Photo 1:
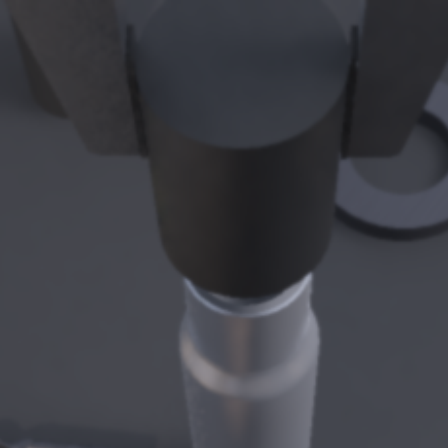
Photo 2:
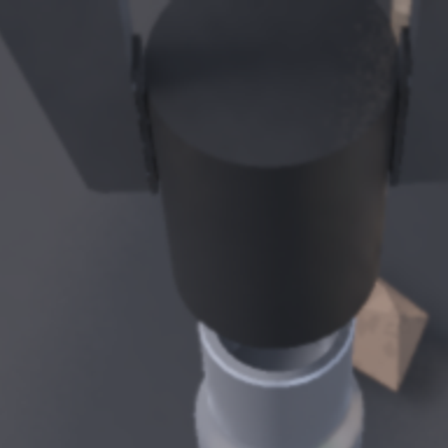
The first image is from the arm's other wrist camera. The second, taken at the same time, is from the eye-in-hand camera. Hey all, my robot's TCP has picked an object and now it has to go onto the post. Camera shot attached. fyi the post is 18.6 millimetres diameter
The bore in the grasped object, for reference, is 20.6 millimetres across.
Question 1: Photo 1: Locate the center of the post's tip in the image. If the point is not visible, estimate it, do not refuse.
(247, 258)
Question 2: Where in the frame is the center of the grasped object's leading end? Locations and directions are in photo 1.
(245, 223)
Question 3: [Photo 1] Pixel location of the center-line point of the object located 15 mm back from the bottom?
(244, 147)
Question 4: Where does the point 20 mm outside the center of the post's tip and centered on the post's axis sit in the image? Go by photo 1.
(244, 165)
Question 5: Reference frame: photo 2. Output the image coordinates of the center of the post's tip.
(277, 315)
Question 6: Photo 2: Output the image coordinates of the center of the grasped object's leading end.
(275, 259)
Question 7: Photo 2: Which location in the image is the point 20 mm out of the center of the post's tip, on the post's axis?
(274, 204)
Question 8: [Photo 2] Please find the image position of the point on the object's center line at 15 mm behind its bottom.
(273, 168)
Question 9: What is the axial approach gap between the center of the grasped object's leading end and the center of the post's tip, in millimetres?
9.4
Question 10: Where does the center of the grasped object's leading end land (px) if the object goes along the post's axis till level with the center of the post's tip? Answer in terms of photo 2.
(276, 308)
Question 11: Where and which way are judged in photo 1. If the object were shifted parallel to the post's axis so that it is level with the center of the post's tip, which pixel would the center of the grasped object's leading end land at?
(246, 264)
